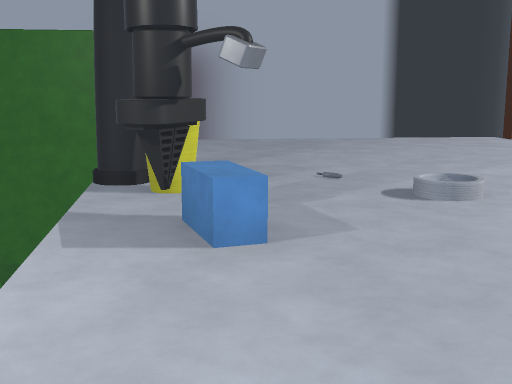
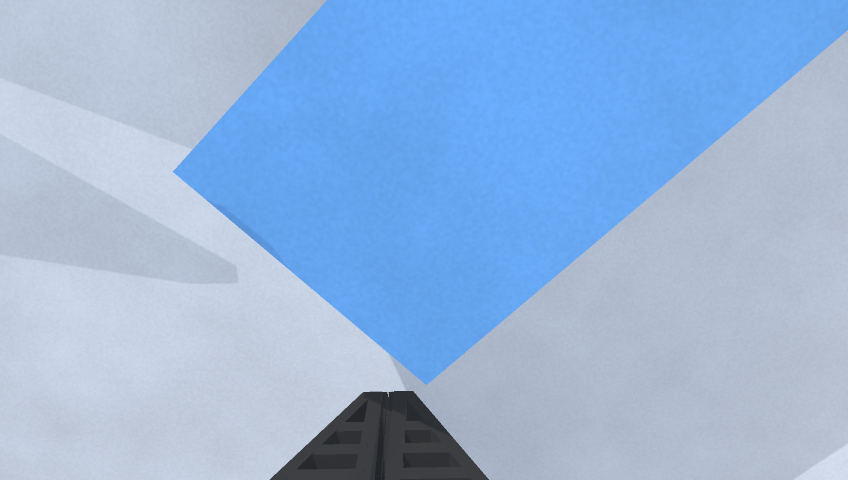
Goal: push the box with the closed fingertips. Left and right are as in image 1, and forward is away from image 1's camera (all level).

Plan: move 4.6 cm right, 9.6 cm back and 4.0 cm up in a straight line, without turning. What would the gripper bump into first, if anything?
The box
